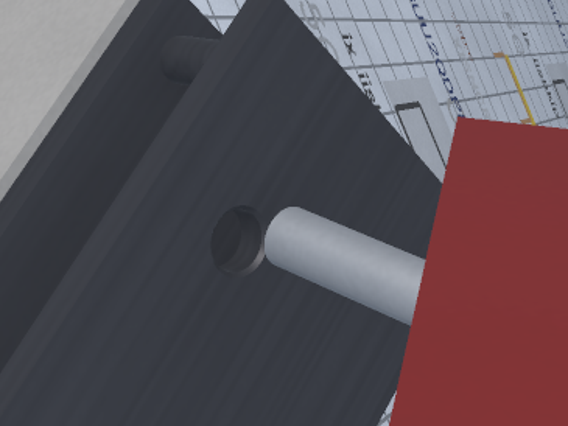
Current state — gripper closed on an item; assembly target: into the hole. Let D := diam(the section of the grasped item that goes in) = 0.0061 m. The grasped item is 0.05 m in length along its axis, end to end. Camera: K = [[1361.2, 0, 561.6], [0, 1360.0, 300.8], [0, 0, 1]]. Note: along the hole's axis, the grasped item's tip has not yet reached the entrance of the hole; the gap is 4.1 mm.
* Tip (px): [287, 236]
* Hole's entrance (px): [239, 241]
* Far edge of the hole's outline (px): [263, 247]
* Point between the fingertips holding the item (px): [564, 322]
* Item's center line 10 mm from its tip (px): [364, 269]
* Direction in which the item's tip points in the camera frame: [-0.82, -0.34, 0.47]
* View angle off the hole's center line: 41.3 degrees
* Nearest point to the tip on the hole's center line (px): [267, 248]
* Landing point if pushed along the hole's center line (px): [259, 229]

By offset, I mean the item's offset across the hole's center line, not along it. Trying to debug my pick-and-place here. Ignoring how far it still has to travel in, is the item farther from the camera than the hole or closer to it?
Farther

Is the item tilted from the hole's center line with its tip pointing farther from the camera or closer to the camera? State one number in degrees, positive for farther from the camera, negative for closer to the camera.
-7.2
